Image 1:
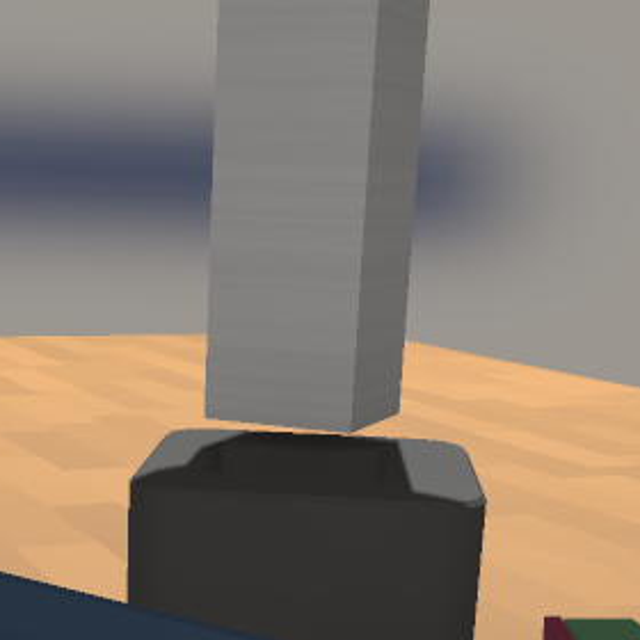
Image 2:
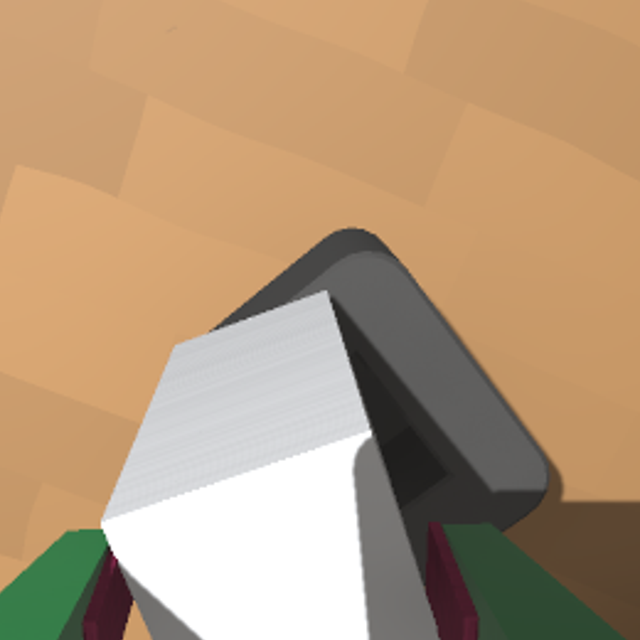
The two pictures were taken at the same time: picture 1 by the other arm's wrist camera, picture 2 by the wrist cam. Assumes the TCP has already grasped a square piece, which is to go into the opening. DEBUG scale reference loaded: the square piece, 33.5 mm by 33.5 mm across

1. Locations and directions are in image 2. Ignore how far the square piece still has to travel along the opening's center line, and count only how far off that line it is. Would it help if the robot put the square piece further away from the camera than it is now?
Yes
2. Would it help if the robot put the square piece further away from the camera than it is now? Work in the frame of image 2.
Yes
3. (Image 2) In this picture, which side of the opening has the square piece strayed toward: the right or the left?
It has strayed toward the left.
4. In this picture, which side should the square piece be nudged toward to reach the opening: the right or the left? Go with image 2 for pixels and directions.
It should be nudged toward the right.
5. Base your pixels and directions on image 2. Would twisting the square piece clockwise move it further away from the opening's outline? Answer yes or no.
Yes
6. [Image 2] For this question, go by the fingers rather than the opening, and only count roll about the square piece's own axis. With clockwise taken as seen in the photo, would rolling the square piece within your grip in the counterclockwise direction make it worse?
Yes
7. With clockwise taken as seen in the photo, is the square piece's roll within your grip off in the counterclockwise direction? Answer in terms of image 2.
Yes
